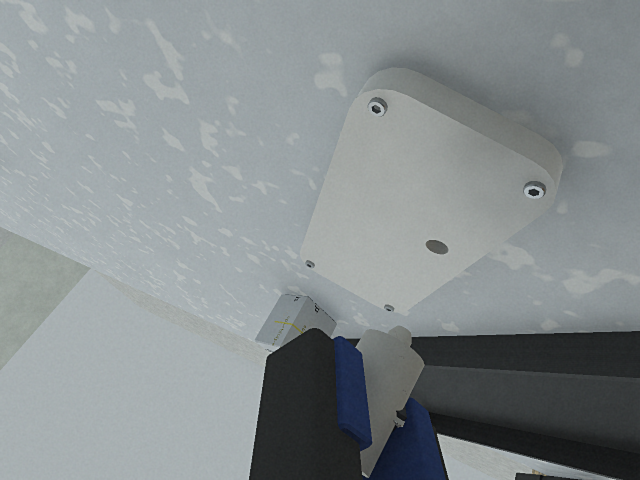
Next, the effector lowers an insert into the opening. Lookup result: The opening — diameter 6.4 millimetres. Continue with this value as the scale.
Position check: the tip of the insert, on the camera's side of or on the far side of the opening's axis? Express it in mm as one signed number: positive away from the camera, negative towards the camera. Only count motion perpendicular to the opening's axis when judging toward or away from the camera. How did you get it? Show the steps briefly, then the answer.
Tip at (403, 330), opening at (436, 247)
Gap along the axis ≈ 28.8 mm
Pushed straight in, it lands at (443, 233)
Its miss has a component of 15.0 px towards the camera
Scale that way ≈ 2.12 px/mm
Offset = 15.0 / 2.12 = 7.1 mm
Answer: -7.1
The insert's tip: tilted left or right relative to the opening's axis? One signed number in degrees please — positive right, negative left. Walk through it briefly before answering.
Tip at (403, 330)
10 mm back along its center line: (382, 368)
If it were straight, that would be at (387, 370)
The difference has a component of 4.9 px left
At about 4.81 px/mm, that's 4.9 / 4.81 = 1.0 mm
Its rear end leans asin(1.0 / 10) = 6° that way, so its tip points right
Answer: 6
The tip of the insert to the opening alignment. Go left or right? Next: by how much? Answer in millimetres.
0.2 mm left
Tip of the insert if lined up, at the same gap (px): (398, 339)
